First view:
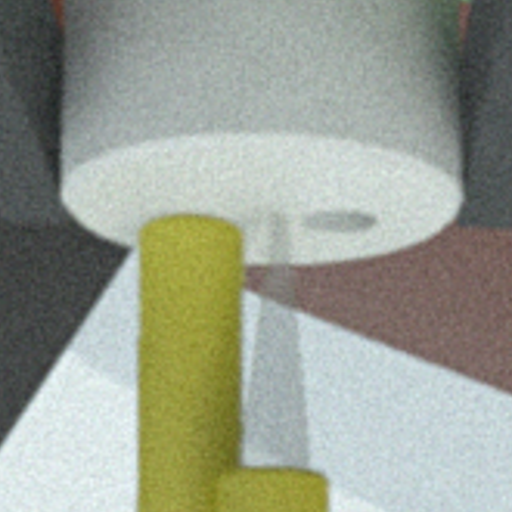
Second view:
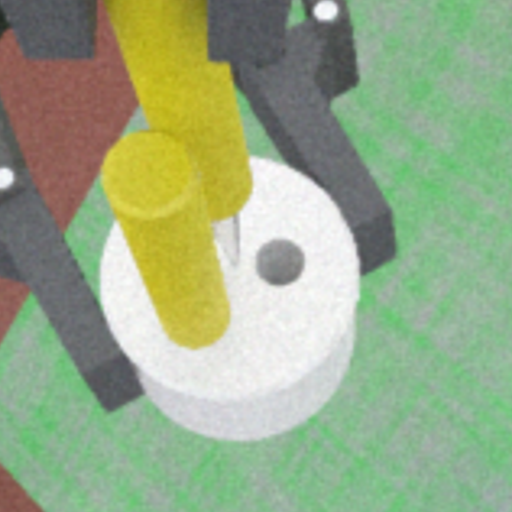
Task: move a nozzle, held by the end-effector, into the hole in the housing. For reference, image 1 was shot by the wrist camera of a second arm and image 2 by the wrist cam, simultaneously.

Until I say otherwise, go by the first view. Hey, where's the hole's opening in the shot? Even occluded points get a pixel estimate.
(339, 221)

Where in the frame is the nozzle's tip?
(280, 215)

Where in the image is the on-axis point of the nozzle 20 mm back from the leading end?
(276, 374)

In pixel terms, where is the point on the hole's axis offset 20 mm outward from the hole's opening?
(340, 379)

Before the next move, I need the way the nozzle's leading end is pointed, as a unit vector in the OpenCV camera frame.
[0.01, -0.99, 0.14]

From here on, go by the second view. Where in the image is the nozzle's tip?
(235, 261)

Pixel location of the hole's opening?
(279, 262)

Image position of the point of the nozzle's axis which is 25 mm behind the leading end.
(219, 205)

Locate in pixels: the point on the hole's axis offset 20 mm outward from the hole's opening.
(276, 222)

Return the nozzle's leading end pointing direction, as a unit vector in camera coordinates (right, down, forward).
[0.10, 0.34, 0.94]

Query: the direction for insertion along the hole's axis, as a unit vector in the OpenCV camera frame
[0.06, 0.30, 0.95]

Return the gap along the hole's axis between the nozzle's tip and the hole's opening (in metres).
0.000

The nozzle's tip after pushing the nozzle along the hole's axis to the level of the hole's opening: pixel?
(235, 262)

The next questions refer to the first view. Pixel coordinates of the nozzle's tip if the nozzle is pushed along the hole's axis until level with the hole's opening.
(280, 212)

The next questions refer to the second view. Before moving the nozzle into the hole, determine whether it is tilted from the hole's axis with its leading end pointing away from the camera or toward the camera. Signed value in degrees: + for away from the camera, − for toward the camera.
-3

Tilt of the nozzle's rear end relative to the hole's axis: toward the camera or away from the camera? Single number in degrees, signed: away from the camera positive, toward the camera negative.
+3

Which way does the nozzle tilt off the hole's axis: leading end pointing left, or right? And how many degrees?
2° right

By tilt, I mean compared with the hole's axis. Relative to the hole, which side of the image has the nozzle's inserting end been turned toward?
Right

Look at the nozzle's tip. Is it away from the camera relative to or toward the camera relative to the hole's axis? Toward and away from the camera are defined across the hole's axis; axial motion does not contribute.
Away

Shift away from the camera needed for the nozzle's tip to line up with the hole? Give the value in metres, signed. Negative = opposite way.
-0.001
